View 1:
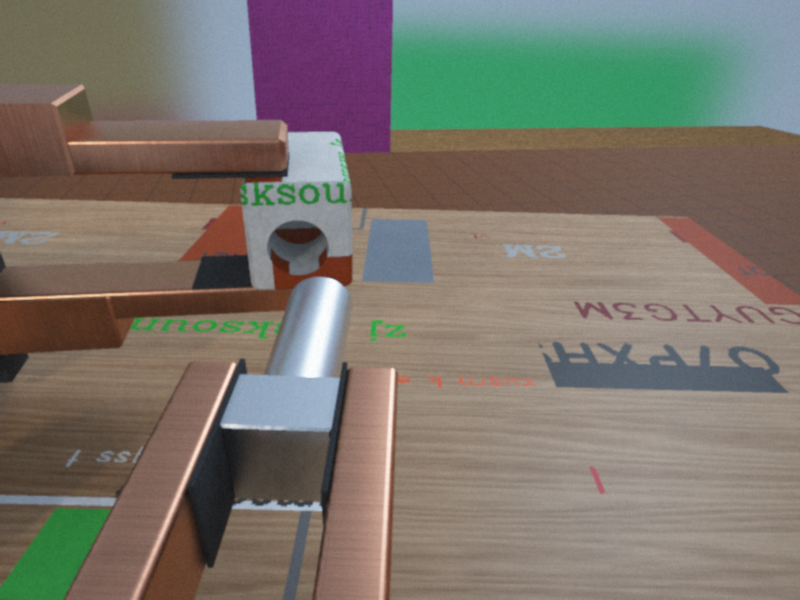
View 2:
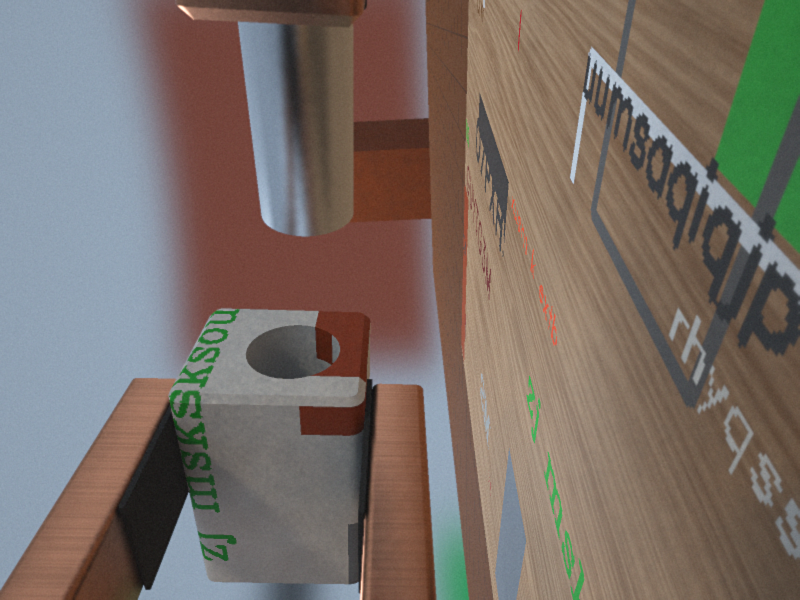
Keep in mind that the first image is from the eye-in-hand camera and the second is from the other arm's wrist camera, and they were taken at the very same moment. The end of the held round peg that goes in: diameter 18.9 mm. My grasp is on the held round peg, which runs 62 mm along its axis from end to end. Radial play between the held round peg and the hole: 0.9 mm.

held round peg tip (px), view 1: (321, 304)
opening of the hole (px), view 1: (298, 248)
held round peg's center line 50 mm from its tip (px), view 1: (290, 424)
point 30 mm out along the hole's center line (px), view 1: (298, 293)
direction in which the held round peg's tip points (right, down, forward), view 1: [0.02, -0.53, 0.85]
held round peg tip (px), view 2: (308, 210)
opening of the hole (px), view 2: (293, 350)
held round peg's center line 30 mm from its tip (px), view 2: (298, 60)
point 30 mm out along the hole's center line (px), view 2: (284, 225)
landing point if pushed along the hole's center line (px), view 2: (313, 334)
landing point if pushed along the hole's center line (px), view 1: (318, 257)
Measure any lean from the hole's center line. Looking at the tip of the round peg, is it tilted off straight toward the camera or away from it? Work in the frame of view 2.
Away
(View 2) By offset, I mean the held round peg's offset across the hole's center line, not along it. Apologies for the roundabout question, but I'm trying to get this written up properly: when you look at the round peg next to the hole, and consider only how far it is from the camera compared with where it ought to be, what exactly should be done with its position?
Move it closer to the camera
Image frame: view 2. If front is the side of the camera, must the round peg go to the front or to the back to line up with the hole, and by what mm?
To the front, 5.9 mm.
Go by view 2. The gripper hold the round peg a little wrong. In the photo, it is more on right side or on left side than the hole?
Right side
